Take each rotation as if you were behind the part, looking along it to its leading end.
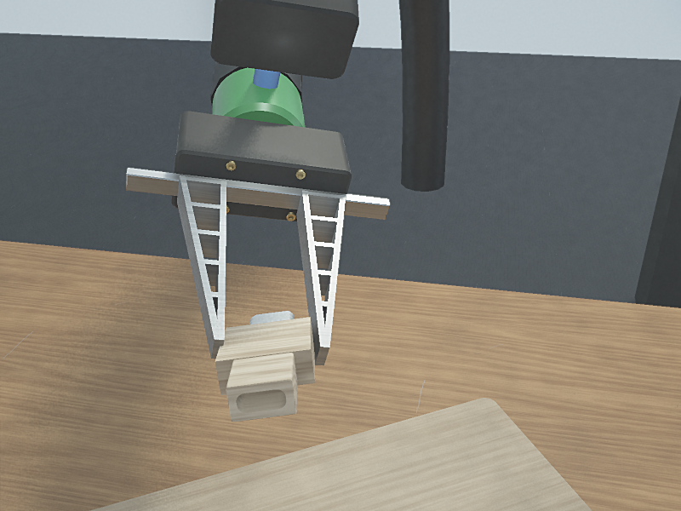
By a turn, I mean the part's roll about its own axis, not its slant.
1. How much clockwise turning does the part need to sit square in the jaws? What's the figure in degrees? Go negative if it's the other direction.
-16
